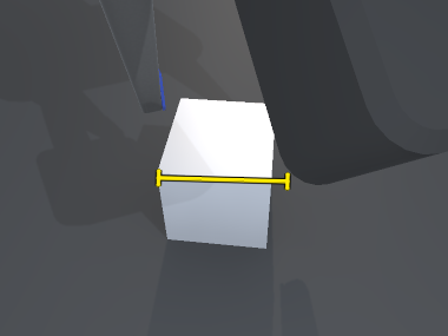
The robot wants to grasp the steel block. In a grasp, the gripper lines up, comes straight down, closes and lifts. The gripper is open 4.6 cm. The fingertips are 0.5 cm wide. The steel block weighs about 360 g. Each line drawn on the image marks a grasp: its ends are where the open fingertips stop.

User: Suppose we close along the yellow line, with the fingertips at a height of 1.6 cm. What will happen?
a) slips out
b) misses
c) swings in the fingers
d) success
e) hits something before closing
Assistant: d
